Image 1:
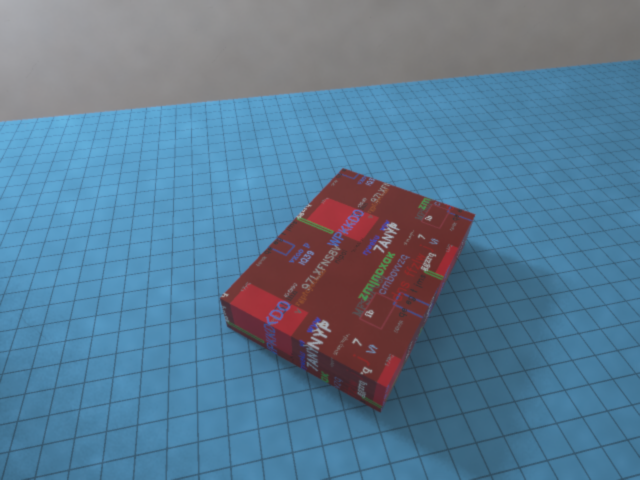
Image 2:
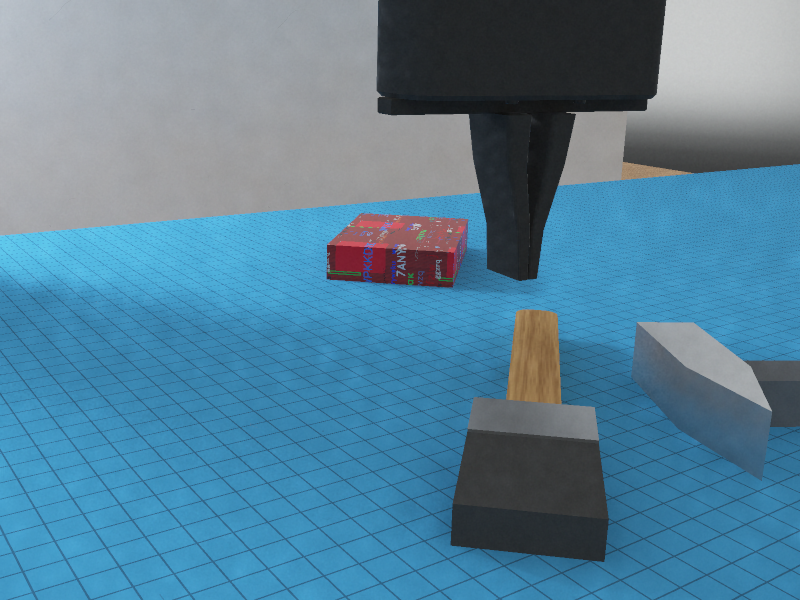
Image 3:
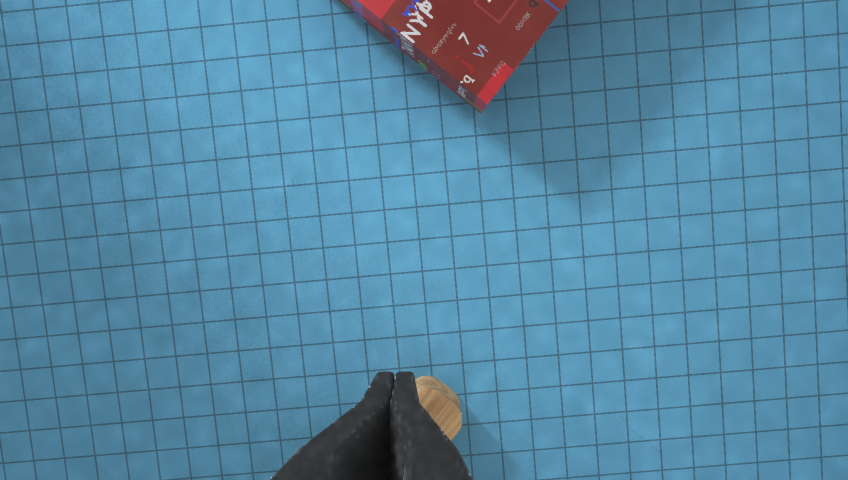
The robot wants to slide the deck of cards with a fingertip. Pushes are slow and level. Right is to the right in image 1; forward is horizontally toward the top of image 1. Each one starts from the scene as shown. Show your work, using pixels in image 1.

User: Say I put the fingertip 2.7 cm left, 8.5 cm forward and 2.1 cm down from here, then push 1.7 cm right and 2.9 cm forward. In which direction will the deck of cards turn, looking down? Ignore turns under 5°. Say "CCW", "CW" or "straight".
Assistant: Center of mass: [358, 267]
Path: [260, 402] to [312, 328]
Looking along the push, its line passes 0.1 cm left of the center of mass.
That leaves almost no lever to turn it.
Answer: straight

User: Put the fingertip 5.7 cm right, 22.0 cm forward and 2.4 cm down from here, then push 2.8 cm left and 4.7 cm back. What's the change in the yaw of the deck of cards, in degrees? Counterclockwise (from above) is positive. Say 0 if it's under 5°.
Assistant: Center of mass: [358, 267]
Path: [435, 168] to [396, 226]
Looking along the push, its line passes 0.2 cm left of the center of mass.
That leaves almost no lever to turn it.
Answer: 0
